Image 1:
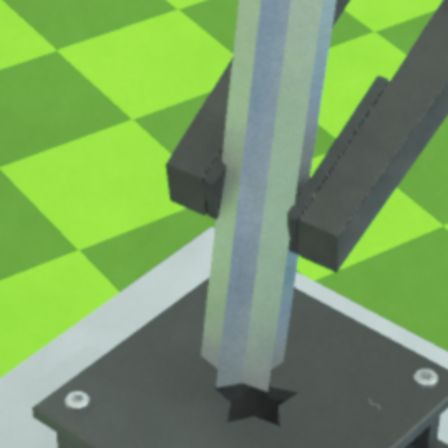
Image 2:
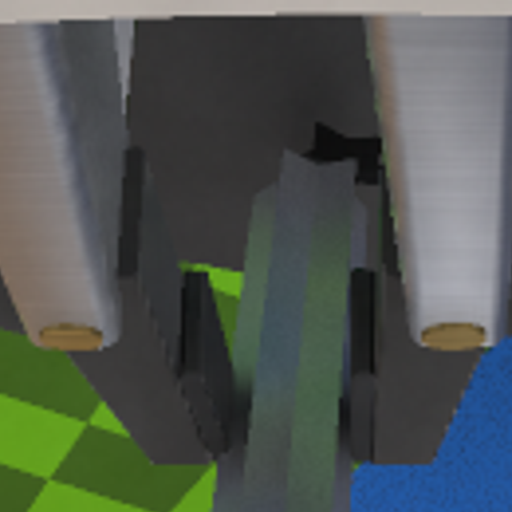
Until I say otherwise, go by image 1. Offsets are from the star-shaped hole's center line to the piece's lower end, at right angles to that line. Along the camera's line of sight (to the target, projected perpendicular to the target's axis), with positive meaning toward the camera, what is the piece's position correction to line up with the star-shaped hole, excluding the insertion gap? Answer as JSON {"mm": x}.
{"mm": 2.0}
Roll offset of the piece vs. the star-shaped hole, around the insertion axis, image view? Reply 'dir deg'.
ccw 3.1
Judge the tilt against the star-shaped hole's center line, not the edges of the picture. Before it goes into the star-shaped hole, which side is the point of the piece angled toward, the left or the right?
It's angled toward the left.
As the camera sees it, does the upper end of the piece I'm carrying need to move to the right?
No
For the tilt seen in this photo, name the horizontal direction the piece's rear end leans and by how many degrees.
Right, 4.0°
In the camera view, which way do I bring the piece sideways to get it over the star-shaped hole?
To the right
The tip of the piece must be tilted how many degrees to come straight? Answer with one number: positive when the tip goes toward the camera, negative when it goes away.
-3.1°
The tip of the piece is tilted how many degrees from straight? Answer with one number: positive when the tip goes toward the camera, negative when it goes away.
+3.1°
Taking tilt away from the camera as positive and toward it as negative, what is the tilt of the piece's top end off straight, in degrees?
+3.1°
